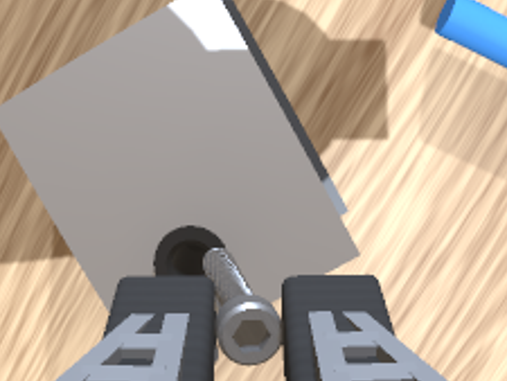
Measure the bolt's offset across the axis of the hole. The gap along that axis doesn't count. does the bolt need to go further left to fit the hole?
yes

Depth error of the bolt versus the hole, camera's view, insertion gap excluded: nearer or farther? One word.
nearer

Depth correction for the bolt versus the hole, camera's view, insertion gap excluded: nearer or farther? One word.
farther

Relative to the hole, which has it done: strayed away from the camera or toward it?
toward

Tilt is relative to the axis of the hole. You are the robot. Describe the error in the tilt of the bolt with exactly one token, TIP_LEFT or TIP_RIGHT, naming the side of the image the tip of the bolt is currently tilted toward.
TIP_LEFT

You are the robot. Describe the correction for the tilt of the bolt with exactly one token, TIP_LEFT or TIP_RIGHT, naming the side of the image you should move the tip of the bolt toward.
TIP_RIGHT

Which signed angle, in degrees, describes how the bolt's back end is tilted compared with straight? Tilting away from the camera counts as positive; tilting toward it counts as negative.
-2°

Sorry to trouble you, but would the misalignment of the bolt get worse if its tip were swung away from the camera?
Yes

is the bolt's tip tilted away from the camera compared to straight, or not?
yes
